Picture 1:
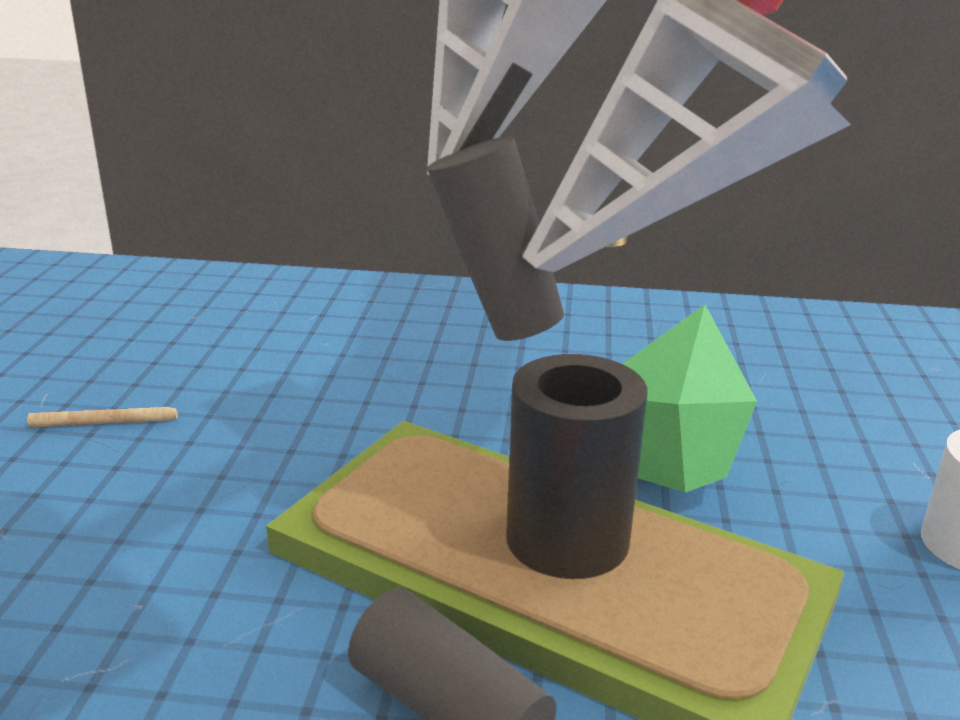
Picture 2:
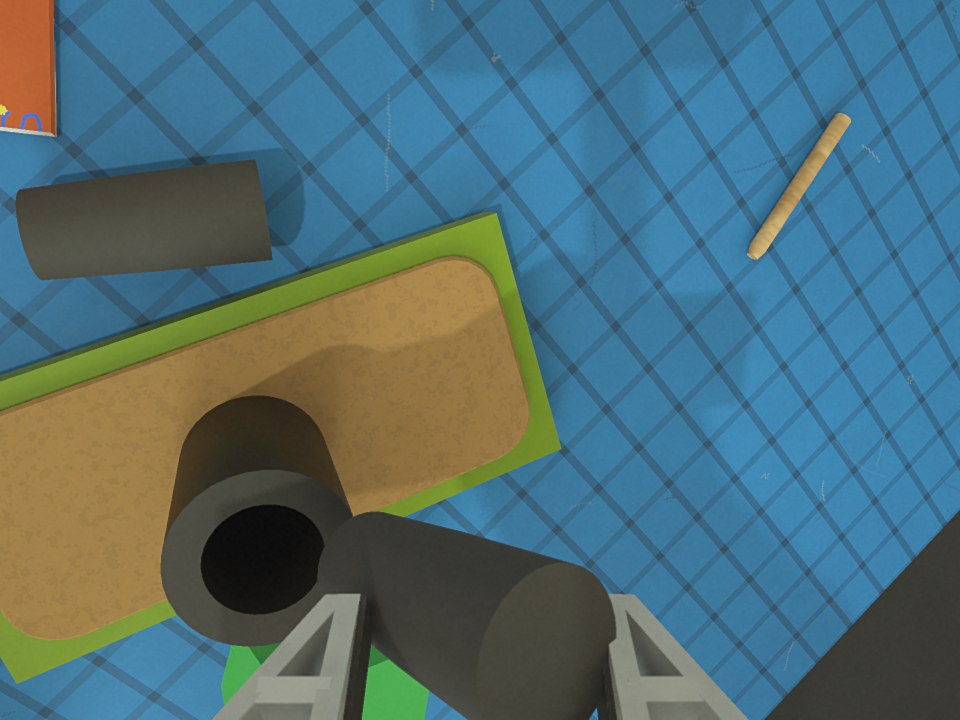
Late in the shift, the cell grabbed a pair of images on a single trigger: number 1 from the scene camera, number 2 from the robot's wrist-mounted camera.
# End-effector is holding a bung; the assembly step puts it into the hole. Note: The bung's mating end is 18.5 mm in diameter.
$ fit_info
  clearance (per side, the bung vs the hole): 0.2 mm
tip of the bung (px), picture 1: (529, 324)
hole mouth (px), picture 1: (579, 384)
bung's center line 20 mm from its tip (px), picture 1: (501, 242)
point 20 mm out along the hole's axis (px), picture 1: (586, 302)
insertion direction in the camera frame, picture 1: [-0.02, 0.88, 0.47]
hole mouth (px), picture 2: (264, 560)
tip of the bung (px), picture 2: (368, 566)
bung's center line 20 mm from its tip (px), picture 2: (442, 603)
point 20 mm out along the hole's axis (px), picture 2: (271, 632)
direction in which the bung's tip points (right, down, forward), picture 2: [-0.59, 0.00, 0.80]
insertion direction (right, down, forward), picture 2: [-0.32, -0.22, 0.92]
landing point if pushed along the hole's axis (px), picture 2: (357, 536)
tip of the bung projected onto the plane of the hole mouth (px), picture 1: (527, 363)

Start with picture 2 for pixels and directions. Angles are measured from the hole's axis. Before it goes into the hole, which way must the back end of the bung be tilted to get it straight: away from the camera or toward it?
The back end must be tilted 8.3° away from the camera.

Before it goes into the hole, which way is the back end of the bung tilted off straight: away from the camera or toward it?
The back end is tilted 8.3° toward the camera.

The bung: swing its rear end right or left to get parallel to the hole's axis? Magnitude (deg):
19.7 deg left

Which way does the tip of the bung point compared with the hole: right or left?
Left

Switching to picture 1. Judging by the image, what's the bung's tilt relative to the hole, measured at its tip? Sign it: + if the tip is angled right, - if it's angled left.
20.8°
